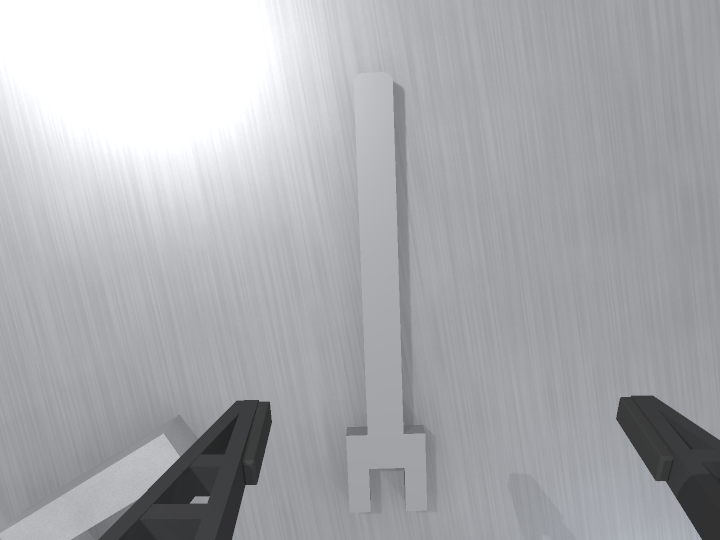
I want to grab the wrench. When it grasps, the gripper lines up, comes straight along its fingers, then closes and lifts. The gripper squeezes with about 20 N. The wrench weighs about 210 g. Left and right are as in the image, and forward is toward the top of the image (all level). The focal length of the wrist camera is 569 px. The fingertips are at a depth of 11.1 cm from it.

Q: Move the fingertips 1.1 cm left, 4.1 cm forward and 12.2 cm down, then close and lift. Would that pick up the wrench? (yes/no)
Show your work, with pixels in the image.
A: Open fingertips: (293, 194) and (462, 191)
Their height above the table: 0.6 cm
Way in: clear.
The fingers overlap it by 0.4 cm from their tips.
Width at the pads: 1.4 cm
Once gripped, the pads press on it head-on.
Weight: about 210 g
Center of mass: (381, 321)
The pads can hold that.
Answer: yes
